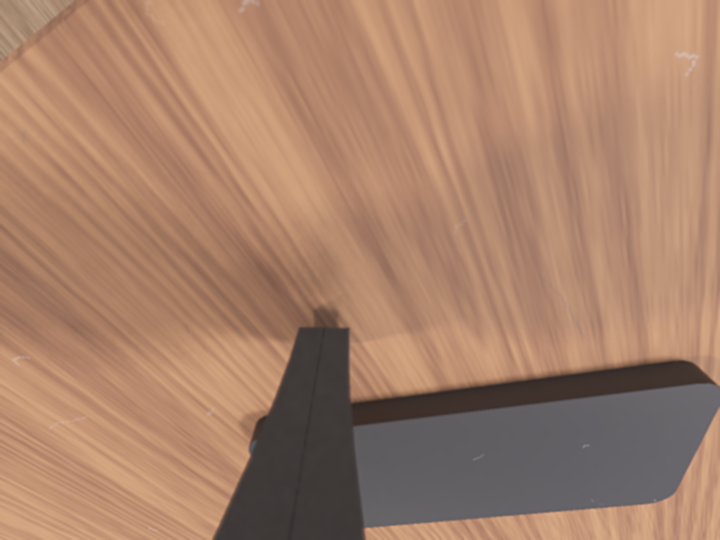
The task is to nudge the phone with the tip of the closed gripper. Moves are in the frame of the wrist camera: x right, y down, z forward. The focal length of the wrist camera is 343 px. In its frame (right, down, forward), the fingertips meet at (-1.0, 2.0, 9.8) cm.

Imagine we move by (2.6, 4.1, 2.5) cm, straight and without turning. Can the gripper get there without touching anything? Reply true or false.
false

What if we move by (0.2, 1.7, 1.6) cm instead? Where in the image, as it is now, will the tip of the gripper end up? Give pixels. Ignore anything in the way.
(337, 382)
